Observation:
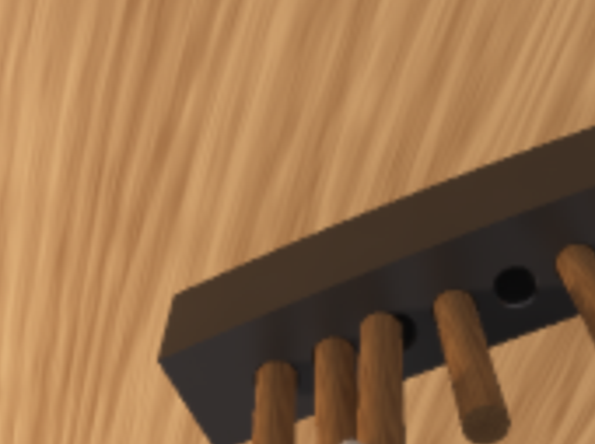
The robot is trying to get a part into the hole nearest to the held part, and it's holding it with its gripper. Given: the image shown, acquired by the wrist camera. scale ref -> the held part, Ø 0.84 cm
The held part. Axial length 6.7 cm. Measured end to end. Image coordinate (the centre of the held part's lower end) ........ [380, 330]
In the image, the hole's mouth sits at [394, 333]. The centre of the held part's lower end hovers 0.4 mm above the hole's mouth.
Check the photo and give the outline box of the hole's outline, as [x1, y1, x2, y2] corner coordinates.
[373, 315, 414, 351]
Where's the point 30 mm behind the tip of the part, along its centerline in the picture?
[381, 410]
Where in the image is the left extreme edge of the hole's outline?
[373, 336]
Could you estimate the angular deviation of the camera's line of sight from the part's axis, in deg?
29°
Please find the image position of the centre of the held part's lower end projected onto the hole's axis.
[394, 334]
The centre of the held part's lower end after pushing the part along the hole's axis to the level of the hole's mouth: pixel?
[380, 329]
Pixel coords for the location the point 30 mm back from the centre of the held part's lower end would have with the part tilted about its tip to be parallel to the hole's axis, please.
[391, 411]
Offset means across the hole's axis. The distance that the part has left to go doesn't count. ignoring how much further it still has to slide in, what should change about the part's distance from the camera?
make it farther
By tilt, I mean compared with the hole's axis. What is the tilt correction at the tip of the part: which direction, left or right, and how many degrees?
Left, 4°
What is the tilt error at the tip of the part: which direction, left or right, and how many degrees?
Right, 4°
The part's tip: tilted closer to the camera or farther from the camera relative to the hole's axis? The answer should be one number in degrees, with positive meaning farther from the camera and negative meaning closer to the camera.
1
